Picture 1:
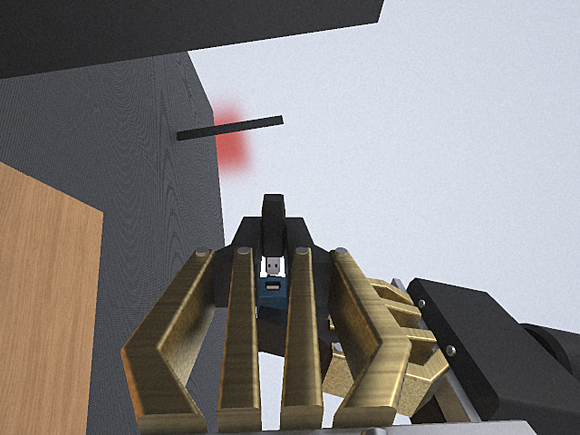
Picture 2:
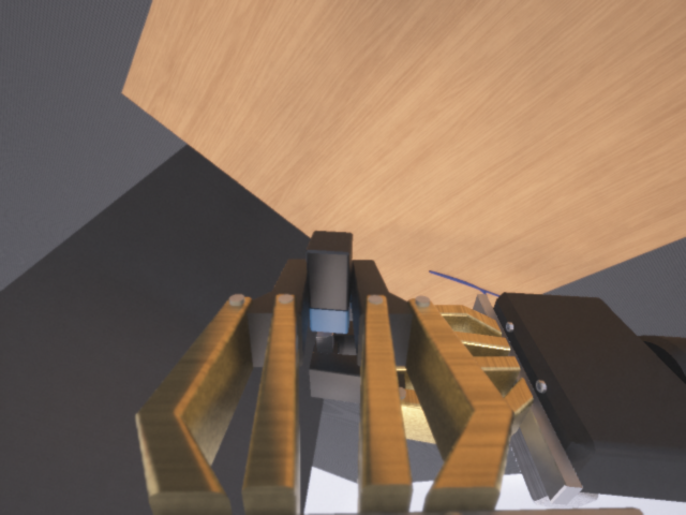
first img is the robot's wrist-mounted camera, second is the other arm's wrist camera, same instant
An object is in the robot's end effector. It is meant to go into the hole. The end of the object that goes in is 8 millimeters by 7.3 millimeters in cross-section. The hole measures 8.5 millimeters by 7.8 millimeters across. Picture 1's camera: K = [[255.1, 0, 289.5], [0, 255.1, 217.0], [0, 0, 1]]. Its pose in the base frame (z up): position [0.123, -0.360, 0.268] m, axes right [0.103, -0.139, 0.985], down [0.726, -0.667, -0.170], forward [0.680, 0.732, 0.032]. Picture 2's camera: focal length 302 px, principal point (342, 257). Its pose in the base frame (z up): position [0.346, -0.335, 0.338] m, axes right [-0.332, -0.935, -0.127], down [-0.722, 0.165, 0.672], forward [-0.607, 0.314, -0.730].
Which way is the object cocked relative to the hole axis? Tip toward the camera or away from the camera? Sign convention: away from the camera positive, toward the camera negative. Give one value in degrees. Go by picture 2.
0
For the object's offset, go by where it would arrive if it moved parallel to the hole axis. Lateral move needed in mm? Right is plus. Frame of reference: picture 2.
3.0 mm
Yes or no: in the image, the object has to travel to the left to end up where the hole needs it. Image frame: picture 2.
No
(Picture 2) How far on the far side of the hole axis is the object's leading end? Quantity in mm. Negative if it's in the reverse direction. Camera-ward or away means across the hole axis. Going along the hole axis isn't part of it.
0.6
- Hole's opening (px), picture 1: (272, 286)
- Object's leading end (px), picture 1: (272, 270)
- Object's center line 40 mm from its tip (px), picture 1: (273, 201)
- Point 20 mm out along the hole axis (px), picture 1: (273, 254)
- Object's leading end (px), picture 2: (325, 330)
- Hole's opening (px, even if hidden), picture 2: (331, 319)
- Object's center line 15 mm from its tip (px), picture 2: (326, 352)
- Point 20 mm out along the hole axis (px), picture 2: (331, 348)
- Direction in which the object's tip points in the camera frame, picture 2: [0.01, -0.85, -0.53]
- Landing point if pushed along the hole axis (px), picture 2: (325, 318)
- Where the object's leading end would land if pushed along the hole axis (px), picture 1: (272, 282)
